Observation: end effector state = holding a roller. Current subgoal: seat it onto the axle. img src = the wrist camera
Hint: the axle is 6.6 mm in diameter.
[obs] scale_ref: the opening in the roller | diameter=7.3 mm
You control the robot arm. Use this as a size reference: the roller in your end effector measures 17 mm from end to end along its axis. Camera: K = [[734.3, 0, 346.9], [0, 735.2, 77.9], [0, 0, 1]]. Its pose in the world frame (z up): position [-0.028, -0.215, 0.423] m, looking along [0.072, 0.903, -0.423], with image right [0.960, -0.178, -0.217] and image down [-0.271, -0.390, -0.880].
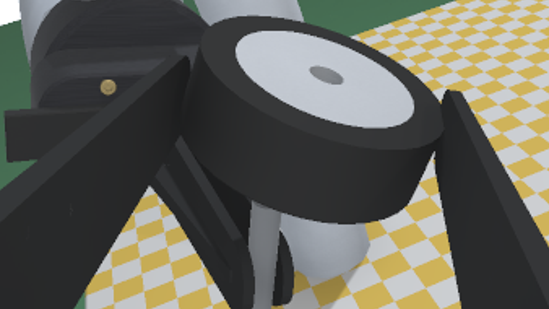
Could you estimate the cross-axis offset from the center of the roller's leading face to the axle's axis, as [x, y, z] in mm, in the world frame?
[-5.3, -0.3, 1.9]
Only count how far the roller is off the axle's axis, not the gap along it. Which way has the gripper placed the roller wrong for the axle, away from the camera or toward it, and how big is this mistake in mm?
Away from the camera, 1 mm.
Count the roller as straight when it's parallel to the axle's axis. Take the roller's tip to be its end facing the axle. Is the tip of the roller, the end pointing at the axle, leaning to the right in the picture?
No
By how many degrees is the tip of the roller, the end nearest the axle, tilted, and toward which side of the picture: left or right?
13° to the left
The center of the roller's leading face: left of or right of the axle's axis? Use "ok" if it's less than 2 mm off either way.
right
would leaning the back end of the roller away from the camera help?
yes
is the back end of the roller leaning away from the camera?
no
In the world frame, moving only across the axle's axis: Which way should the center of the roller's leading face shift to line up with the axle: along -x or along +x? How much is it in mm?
5 mm -x
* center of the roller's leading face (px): (299, 146)
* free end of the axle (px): (267, 200)
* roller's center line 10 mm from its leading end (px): (314, 106)
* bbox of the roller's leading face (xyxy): [178, 82, 412, 226]
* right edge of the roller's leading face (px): (412, 180)
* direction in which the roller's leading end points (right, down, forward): [-0.34, 0.86, 0.39]
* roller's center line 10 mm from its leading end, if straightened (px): (304, 103)
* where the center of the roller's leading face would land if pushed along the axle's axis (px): (293, 200)
